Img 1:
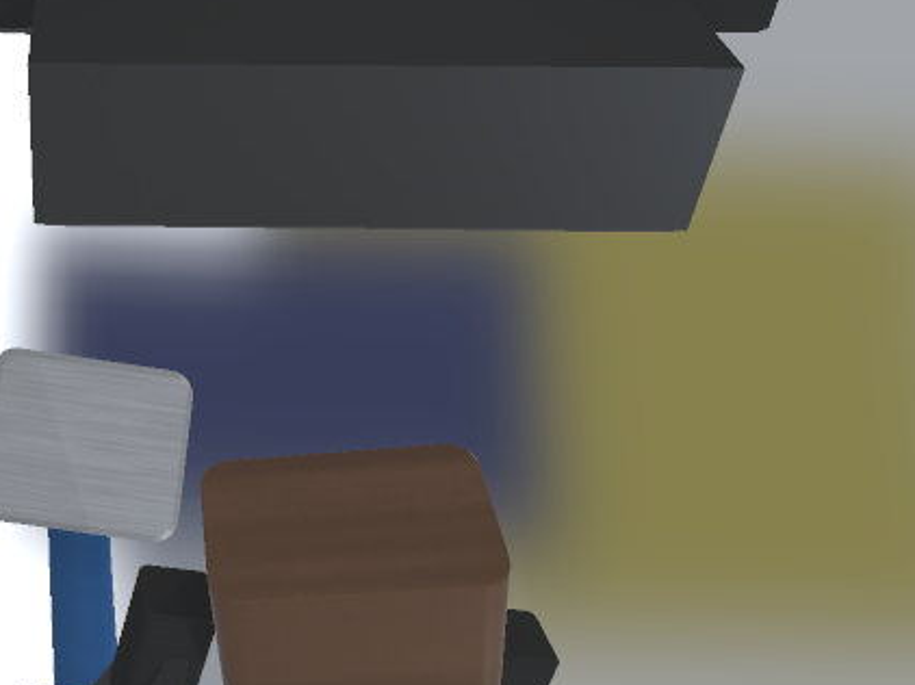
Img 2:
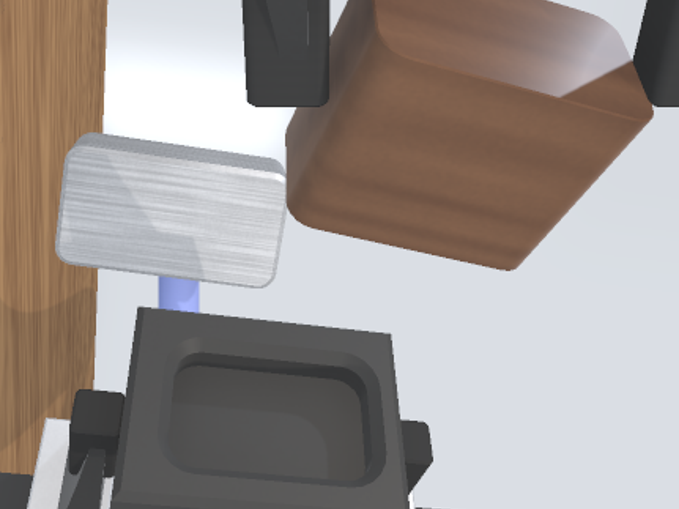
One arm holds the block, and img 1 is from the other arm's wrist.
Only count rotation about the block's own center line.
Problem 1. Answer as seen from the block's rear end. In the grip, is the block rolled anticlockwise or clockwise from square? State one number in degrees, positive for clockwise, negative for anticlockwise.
-2.0
